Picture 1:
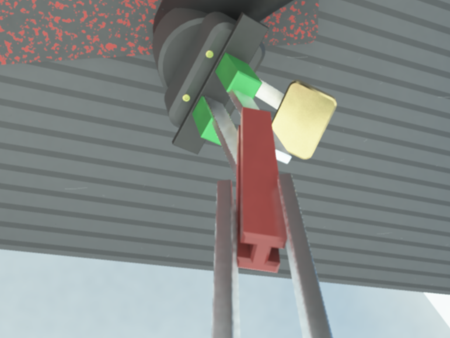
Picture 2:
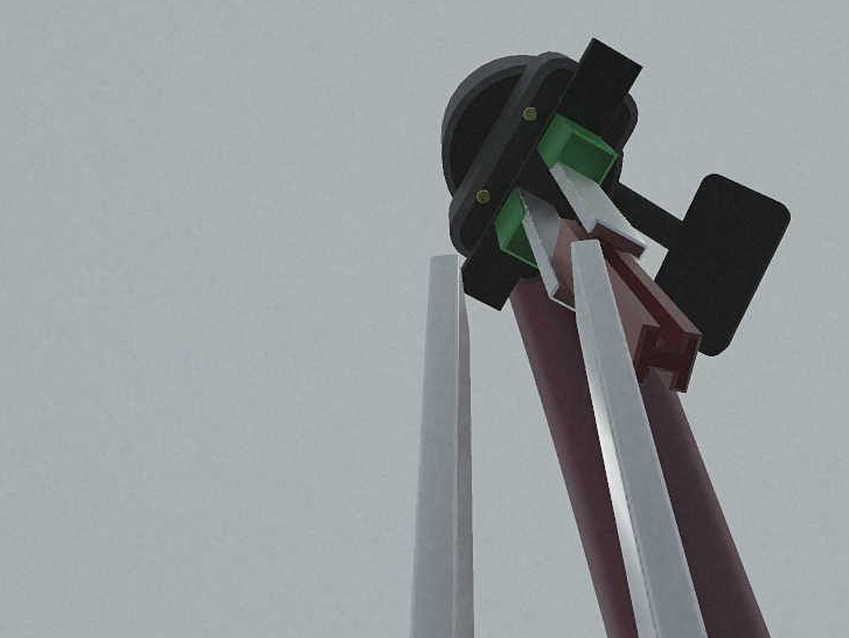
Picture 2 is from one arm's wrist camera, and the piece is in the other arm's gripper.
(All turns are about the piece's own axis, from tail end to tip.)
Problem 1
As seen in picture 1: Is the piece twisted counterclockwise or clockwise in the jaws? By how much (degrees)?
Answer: 17° clockwise

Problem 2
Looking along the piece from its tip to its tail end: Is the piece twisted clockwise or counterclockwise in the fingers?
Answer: Counterclockwise
